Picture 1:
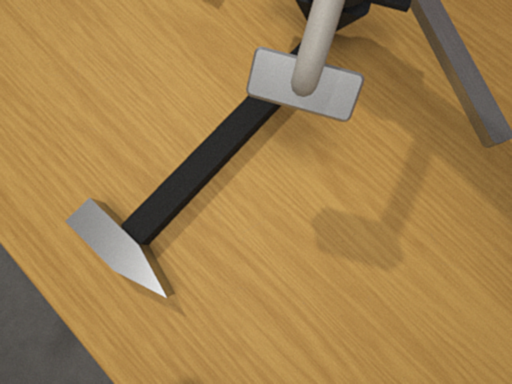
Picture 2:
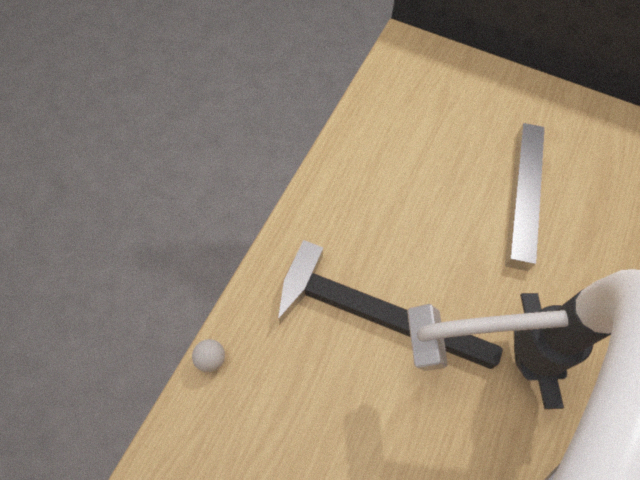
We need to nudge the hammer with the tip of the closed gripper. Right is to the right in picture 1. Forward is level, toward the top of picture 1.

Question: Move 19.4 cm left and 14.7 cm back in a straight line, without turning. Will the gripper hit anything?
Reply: Yes
